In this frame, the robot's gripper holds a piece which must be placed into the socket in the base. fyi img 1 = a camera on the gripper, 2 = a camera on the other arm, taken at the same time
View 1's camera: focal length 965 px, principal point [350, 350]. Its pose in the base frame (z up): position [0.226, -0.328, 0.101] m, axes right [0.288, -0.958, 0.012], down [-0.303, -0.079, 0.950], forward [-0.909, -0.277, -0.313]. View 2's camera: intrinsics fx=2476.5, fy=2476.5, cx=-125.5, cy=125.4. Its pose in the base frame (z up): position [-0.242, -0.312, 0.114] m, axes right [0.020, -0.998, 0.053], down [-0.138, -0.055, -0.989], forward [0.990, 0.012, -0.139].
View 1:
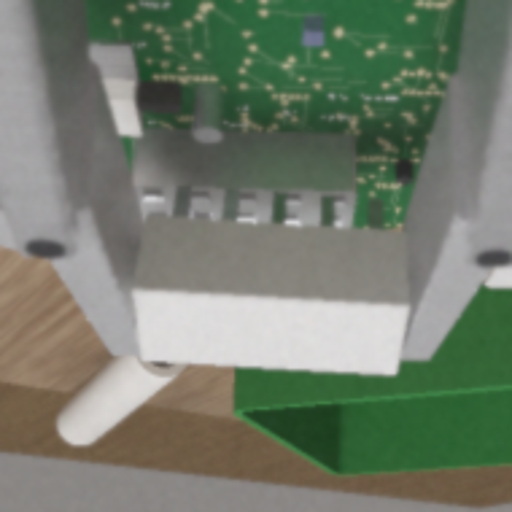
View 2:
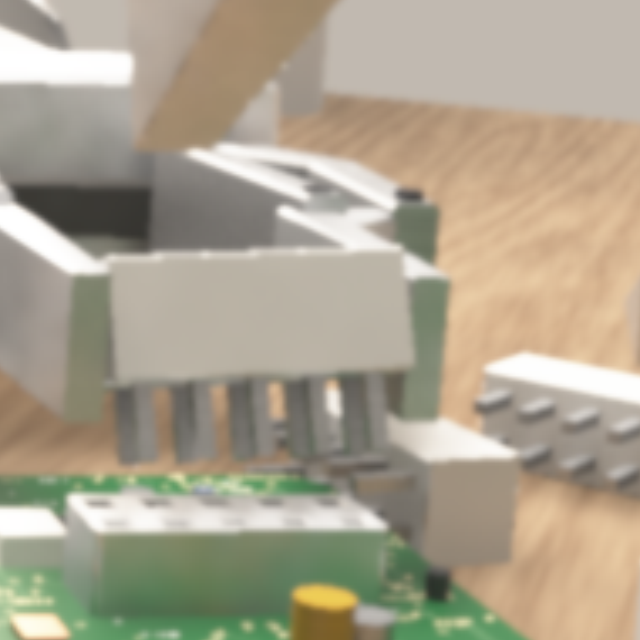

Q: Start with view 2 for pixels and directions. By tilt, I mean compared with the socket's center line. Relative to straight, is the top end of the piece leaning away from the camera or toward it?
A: It leans 18 degrees away from the camera.
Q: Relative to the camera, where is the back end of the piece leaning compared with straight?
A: Away from the camera
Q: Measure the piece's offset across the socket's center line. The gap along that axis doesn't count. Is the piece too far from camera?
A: Yes
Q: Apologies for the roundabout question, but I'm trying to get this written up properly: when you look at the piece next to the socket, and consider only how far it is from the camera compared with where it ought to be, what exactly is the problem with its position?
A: It's too far from the camera
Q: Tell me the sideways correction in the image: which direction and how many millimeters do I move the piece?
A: Left, 3.0 mm
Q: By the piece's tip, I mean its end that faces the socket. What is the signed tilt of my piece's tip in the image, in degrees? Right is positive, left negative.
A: 9°
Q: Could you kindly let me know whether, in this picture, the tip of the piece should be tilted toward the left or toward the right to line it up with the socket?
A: The tip should be tilted toward the left.
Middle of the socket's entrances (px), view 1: [245, 208]
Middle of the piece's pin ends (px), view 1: [280, 214]
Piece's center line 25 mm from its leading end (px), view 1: [271, 327]
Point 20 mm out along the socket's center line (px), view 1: [243, 312]
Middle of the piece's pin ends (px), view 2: [253, 458]
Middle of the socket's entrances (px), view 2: [225, 511]
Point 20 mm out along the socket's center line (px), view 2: [237, 361]
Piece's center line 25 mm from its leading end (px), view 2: [236, 271]
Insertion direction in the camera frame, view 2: [-0.05, 0.99, 0.14]
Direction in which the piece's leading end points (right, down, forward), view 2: [0.06, 0.98, -0.19]
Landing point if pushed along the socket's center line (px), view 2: [250, 494]
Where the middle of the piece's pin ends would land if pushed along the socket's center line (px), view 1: [280, 188]
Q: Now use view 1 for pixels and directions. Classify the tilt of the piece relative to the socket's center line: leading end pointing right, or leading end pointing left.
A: Right
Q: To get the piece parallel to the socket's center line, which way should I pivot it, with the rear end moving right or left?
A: Right
